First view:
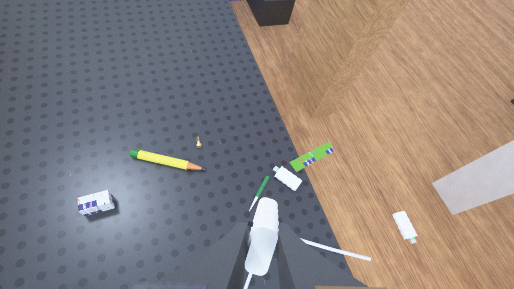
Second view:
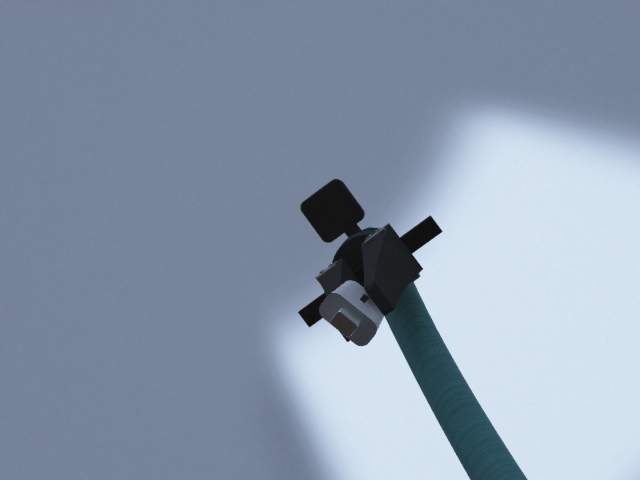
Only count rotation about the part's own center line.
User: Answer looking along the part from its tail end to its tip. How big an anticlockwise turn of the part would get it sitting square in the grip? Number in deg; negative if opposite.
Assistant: 16
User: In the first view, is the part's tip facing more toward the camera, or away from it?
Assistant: away
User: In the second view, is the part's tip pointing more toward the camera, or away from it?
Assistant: toward
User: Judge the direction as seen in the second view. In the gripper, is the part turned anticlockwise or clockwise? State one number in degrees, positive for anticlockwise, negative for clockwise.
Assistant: 16
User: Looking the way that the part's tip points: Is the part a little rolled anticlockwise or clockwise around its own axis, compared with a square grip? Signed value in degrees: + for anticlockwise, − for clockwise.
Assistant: -16
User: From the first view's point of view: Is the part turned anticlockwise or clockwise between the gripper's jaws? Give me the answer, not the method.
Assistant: clockwise
